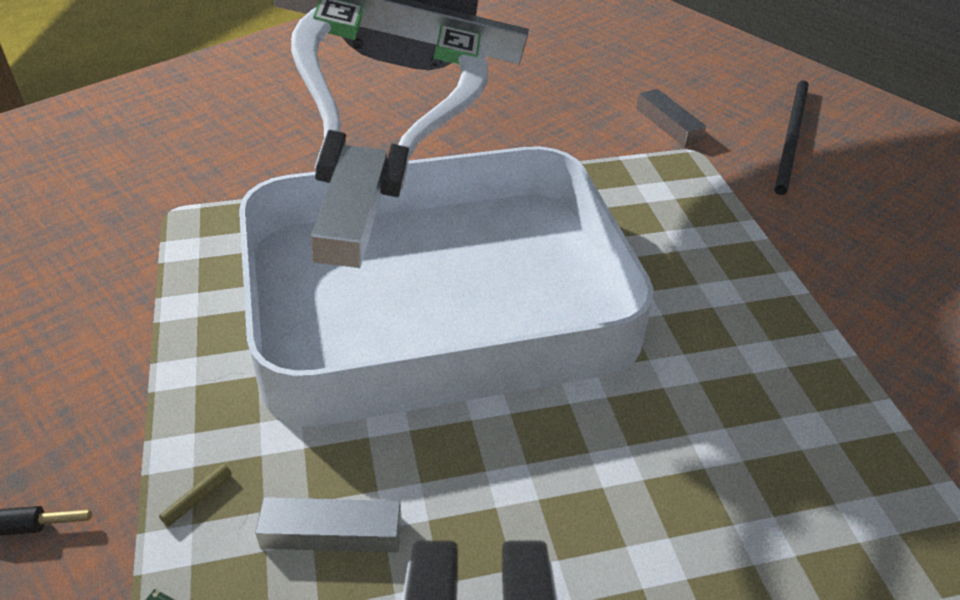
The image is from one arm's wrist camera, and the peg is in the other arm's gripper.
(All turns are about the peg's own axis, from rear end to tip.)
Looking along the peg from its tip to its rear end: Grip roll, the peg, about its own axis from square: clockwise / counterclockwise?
Counterclockwise
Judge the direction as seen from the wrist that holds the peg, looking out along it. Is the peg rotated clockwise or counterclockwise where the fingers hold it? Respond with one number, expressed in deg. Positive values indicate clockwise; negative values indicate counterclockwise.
7
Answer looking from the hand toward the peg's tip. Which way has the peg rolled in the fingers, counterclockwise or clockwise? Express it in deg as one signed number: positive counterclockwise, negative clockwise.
-7
